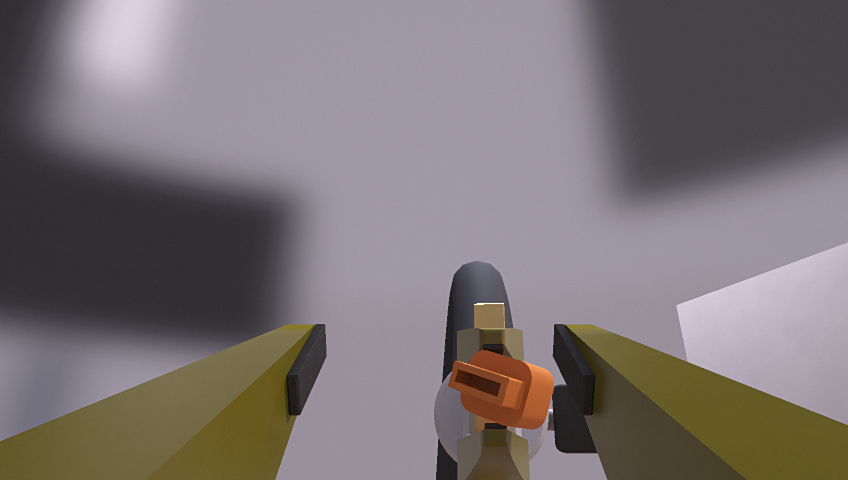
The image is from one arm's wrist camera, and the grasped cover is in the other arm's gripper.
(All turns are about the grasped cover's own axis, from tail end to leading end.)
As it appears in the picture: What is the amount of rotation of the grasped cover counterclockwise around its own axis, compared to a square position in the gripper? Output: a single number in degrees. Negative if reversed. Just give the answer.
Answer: -20.3
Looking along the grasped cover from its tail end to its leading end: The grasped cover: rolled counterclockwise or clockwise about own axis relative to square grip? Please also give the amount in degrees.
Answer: counterclockwise, 20.3 degrees
